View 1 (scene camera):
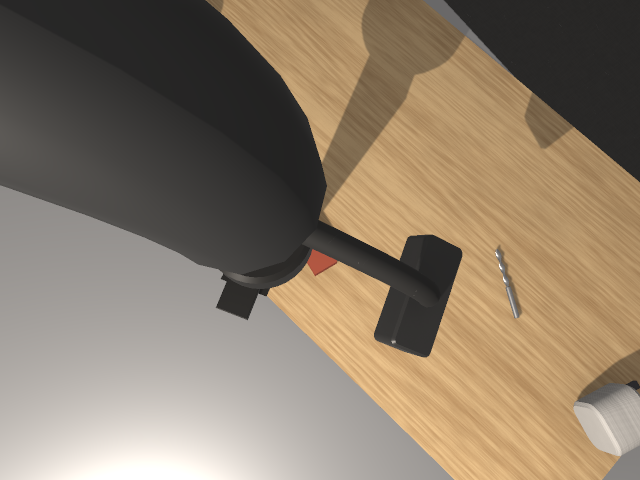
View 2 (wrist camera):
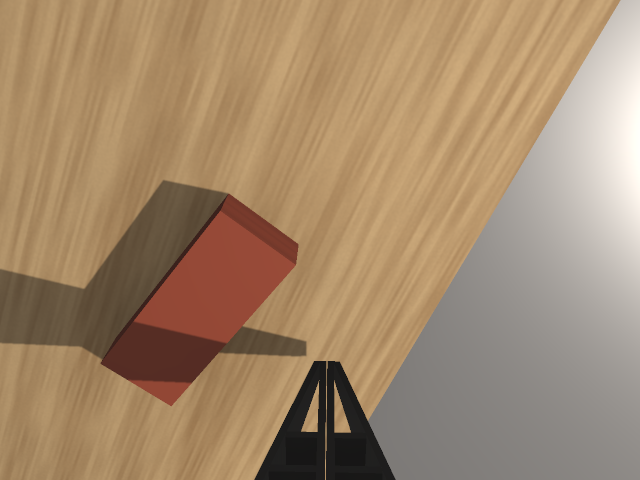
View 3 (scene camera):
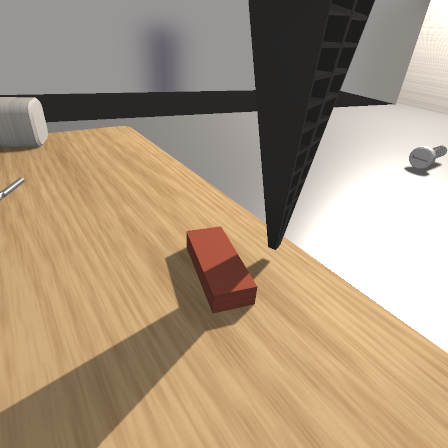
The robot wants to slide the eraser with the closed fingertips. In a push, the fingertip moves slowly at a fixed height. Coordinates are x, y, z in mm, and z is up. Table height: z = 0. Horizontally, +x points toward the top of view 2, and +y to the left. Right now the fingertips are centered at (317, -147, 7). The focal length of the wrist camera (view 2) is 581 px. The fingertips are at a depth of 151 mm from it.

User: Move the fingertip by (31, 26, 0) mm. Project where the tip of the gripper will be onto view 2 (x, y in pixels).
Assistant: (219, 260)

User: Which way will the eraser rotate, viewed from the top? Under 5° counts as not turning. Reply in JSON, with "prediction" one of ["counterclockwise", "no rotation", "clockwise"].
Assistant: {"prediction": "counterclockwise"}

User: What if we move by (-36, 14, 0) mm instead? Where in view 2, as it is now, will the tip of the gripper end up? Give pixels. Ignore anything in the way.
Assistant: (276, 471)
